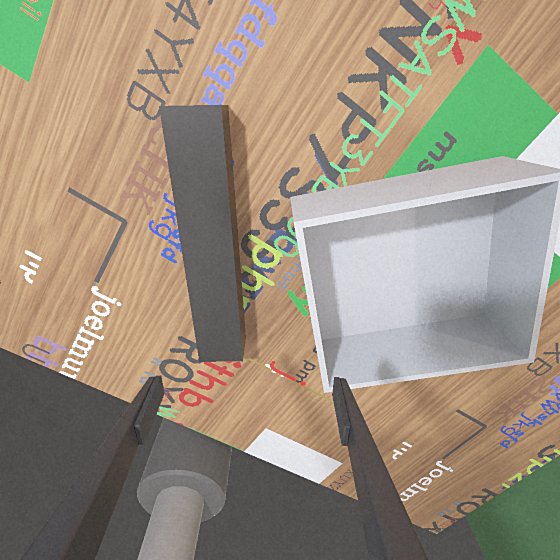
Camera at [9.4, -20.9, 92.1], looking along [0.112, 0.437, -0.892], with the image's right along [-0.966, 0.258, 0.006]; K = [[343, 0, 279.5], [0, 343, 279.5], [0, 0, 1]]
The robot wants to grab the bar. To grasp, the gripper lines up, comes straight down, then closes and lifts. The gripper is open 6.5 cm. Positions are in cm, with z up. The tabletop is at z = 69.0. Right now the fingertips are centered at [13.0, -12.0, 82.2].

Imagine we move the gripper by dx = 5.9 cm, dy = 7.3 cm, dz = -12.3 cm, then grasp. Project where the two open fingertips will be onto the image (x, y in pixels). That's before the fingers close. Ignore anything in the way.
[177, 354] and [257, 355]

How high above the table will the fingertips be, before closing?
0.8 cm

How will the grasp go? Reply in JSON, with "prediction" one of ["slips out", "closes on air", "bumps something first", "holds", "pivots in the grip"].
{"prediction": "closes on air"}

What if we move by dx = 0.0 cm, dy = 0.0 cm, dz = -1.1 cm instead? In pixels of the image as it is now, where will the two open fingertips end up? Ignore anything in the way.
[171, 364] and [328, 365]

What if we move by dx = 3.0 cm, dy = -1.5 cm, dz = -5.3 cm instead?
[128, 299] and [255, 301]
